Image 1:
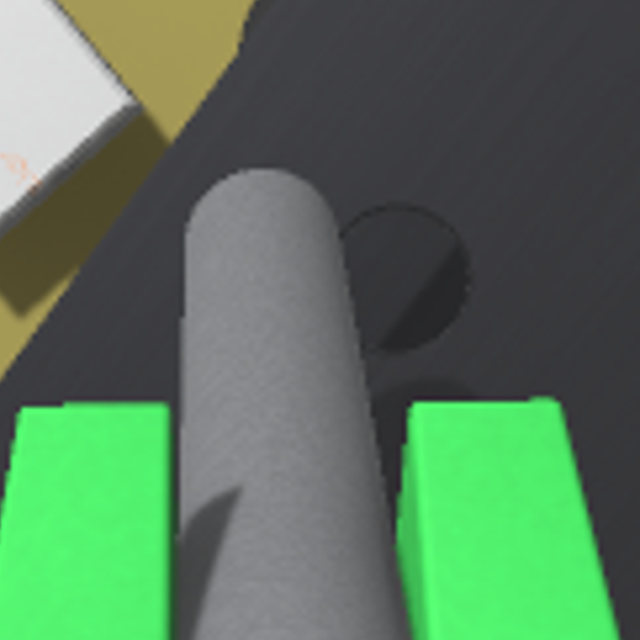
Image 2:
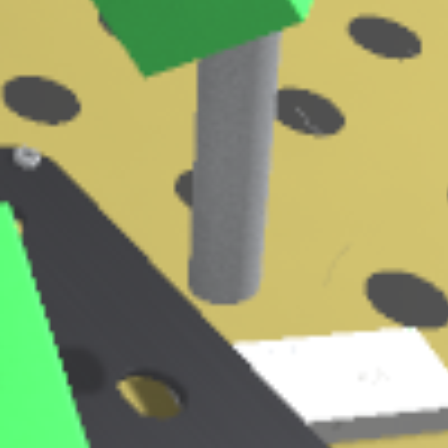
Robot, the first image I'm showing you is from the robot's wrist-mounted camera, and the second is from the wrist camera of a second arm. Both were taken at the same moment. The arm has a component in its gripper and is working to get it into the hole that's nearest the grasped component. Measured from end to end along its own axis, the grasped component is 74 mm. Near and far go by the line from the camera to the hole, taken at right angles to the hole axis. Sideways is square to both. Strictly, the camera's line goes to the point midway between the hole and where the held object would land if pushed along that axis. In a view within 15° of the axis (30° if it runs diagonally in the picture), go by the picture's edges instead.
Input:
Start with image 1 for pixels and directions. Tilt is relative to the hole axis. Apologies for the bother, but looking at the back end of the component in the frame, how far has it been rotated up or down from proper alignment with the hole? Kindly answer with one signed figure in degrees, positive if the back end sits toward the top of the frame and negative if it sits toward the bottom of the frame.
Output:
-17°
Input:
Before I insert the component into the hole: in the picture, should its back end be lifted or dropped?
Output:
Lifted
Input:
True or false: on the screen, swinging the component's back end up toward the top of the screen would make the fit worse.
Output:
False
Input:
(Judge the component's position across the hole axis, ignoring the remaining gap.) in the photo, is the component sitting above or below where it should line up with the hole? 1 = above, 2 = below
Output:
1
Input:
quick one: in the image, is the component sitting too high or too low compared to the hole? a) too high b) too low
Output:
a
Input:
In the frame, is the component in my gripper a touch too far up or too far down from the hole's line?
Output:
up
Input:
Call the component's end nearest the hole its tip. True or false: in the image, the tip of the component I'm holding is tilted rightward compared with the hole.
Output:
False
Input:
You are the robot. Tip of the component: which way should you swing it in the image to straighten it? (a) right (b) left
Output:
a
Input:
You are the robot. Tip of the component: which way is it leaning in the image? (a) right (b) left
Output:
b
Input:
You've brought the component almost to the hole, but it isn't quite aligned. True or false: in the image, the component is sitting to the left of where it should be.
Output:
True
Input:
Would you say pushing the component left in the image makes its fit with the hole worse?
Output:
Yes
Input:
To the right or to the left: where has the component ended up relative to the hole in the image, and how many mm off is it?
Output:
To the left, 9.5 mm
